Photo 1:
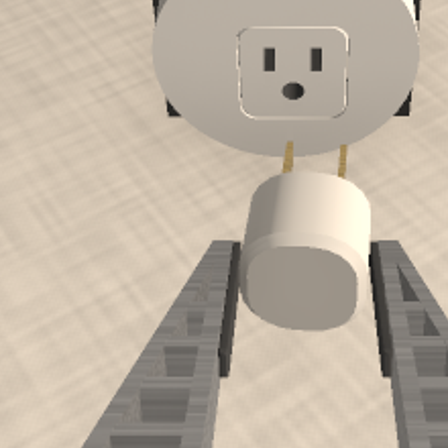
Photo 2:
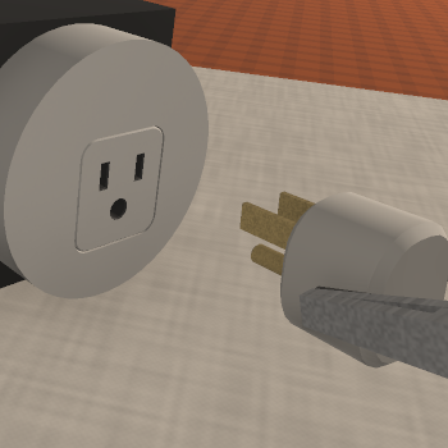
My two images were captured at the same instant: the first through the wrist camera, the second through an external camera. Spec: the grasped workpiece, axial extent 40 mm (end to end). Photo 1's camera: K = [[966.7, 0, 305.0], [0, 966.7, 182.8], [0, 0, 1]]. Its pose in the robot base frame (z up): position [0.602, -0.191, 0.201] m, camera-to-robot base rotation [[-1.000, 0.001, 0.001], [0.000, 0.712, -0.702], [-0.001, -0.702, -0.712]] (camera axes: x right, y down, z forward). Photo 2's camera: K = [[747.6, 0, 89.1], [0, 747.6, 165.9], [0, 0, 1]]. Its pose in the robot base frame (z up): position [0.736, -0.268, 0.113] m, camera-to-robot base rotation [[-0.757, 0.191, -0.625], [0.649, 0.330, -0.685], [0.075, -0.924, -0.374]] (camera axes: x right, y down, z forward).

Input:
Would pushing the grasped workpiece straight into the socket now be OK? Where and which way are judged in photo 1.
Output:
No. Tilt the grasped workpiece's back end 5.0° right and 4.1° away from the camera, pivoting on its leading end. Move the grasped workpiece 0.0061 m left and 0.0039 m away from the camera. Then slide it straight in.
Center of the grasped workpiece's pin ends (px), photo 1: x=316, y=168
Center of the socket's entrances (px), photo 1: x=293, y=74
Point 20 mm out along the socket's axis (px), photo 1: x=292, y=123
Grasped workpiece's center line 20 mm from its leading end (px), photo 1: x=309, y=225
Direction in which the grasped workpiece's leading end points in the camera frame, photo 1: [0.09, -0.66, 0.75]
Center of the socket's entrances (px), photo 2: x=120, y=189
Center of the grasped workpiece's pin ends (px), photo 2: x=259, y=229
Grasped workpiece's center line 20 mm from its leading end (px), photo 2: x=330, y=261
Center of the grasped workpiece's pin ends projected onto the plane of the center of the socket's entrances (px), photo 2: x=138, y=171
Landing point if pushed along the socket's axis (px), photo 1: x=315, y=63
